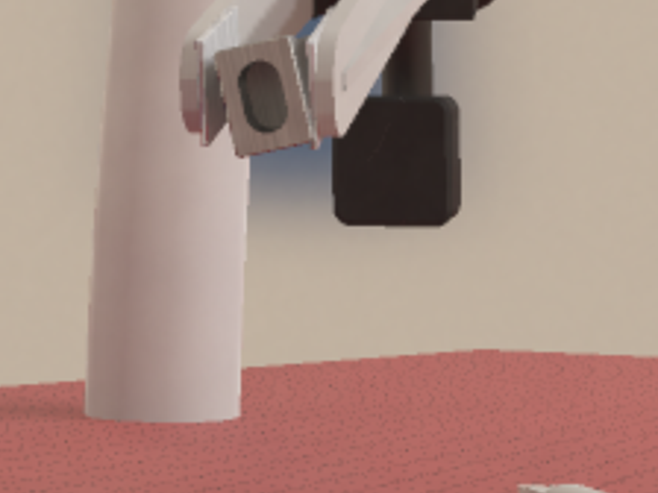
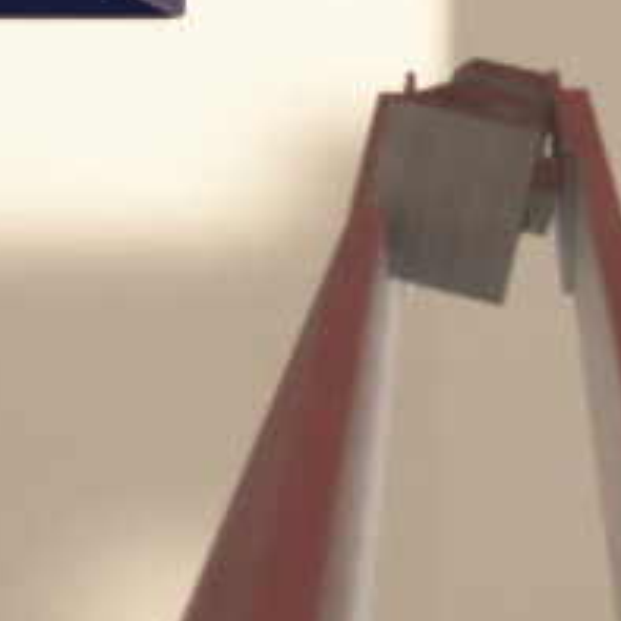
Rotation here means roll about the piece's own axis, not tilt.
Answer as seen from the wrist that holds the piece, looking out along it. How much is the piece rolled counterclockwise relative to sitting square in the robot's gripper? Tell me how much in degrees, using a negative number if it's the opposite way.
-13
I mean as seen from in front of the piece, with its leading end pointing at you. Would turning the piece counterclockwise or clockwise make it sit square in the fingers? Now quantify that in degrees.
13° clockwise
